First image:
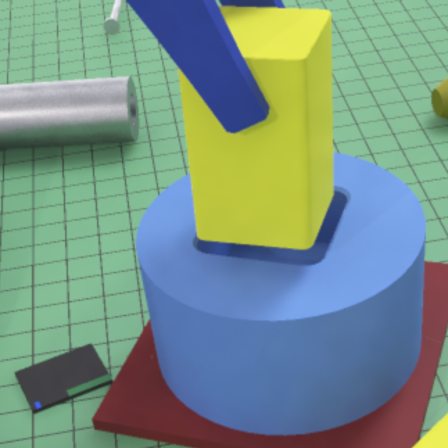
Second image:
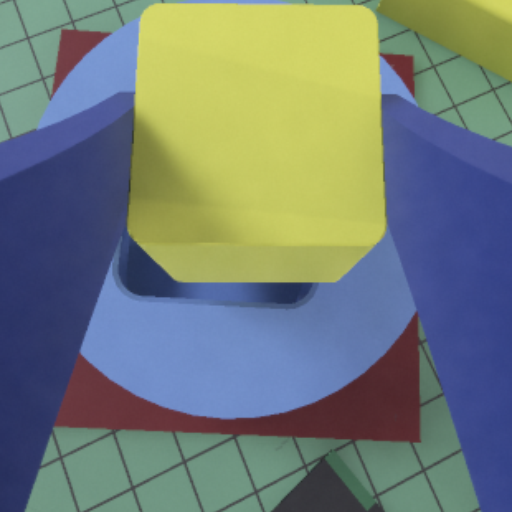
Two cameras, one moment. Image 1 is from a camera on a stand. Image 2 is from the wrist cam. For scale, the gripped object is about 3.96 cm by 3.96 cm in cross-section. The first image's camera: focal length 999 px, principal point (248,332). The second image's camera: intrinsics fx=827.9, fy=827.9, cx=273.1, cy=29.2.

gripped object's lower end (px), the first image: (267,214)
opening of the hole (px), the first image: (273,218)
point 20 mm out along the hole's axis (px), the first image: (269,170)
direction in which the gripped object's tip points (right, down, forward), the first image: [0.07, 0.79, 0.61]
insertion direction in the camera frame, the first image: [0.08, 0.74, 0.66]
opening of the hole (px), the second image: (221,199)
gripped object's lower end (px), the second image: (257,193)
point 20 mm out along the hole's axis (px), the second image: (225,183)
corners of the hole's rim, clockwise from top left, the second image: (136,101), (318,114), (313,305), (114,294)
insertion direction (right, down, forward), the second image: [-0.09, 0.37, 0.93]
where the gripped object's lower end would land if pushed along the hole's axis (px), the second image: (255,199)
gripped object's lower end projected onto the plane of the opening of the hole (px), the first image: (268,232)
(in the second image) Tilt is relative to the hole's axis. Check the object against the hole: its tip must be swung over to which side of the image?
Left
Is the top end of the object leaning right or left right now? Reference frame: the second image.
Left
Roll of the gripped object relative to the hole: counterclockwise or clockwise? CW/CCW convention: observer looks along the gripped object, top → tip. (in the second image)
counterclockwise
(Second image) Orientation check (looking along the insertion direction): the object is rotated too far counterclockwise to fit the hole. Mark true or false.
True
